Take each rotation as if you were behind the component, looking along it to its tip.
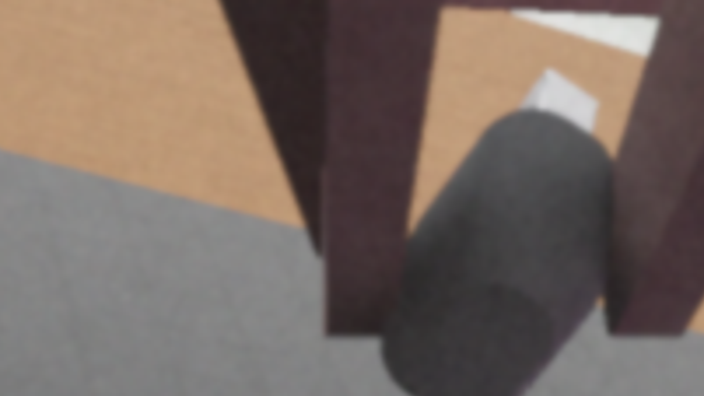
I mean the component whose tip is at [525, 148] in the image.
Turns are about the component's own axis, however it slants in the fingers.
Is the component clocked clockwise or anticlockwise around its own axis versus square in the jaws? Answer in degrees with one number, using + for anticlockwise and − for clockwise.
-31.9
